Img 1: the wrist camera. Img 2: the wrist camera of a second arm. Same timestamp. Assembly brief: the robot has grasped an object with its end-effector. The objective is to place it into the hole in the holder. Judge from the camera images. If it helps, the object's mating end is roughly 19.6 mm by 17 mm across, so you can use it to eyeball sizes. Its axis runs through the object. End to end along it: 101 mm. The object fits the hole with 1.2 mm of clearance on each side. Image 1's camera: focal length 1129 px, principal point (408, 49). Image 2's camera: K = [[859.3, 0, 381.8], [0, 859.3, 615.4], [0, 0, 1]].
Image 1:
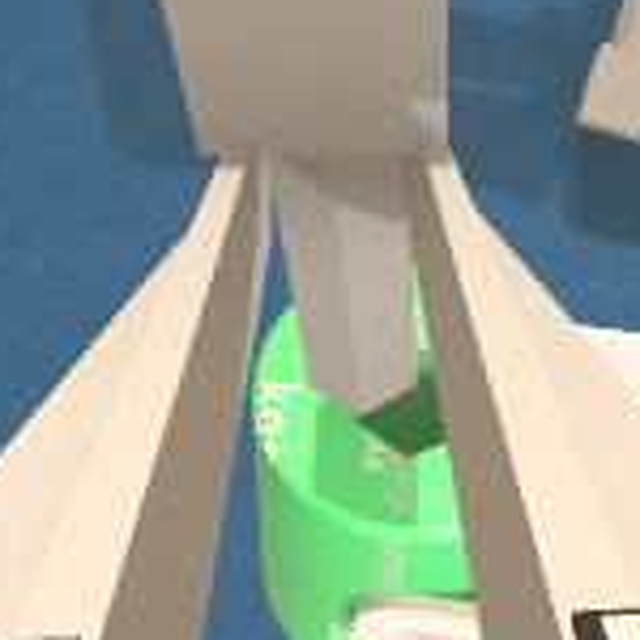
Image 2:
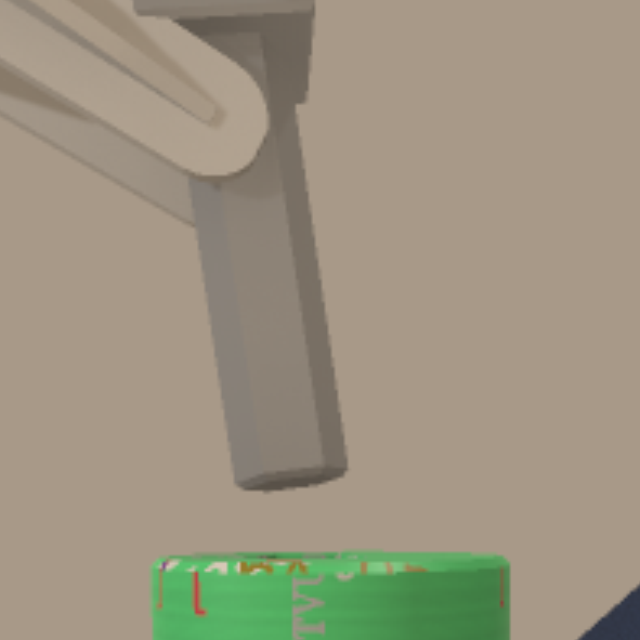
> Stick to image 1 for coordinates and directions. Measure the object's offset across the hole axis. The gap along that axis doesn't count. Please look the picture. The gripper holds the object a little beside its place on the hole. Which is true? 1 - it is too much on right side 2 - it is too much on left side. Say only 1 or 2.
2
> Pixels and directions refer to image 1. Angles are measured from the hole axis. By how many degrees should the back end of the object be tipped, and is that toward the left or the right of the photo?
4°, toward the right.
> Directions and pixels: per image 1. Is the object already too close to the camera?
Yes
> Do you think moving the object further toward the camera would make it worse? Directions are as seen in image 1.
Yes
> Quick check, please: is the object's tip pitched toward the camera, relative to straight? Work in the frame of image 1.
No
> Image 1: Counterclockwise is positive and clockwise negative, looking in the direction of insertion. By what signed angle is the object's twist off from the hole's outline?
+5°
